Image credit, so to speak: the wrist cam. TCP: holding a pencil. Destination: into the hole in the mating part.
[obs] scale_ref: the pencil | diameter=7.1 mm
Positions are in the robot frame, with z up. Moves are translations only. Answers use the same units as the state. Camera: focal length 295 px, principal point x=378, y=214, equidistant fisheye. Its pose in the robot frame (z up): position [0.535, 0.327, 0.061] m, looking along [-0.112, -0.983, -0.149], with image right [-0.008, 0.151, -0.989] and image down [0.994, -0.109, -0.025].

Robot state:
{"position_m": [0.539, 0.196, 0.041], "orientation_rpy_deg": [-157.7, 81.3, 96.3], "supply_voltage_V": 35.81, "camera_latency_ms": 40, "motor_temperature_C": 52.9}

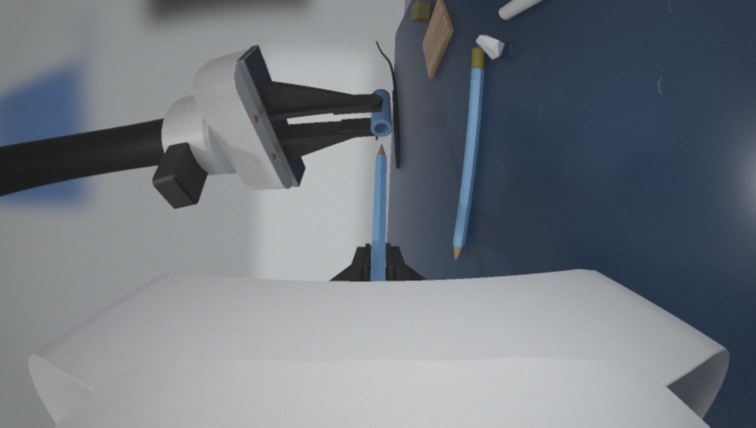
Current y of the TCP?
0.196 m
